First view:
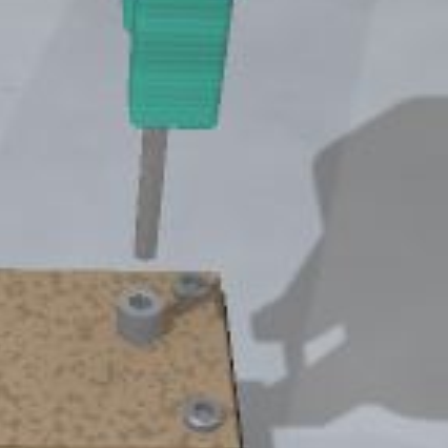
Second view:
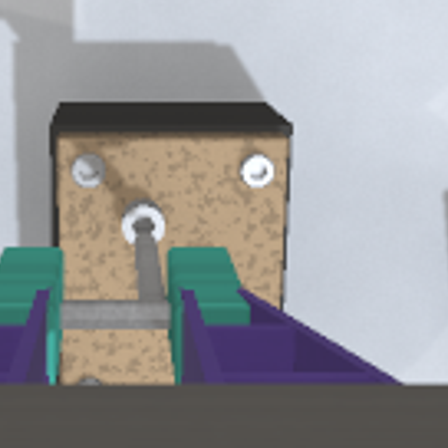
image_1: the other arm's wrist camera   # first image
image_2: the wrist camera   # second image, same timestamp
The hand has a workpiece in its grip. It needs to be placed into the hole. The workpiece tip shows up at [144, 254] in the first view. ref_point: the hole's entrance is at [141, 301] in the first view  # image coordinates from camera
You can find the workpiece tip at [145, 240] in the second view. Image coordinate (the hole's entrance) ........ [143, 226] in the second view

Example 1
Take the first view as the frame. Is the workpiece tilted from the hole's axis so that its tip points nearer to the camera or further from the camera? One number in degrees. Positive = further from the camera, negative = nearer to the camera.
0.1
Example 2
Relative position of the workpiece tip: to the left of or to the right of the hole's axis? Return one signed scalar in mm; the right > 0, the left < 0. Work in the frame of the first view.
0.0
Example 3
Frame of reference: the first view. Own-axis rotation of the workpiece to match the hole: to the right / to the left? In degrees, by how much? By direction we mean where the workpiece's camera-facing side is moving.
Hard to tell from this view: somewhere between 6.0° left and 30.0° right. A closer look or another angle would help.
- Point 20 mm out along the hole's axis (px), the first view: [150, 185]
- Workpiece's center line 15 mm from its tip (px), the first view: [152, 162]
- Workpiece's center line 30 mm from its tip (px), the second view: [152, 304]
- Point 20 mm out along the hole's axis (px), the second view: [147, 261]
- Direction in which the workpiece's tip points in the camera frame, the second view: [0.00, -0.25, 0.97]
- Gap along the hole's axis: 8.5 mm
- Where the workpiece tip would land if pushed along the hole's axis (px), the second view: [143, 226]
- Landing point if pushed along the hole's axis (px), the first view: [141, 301]
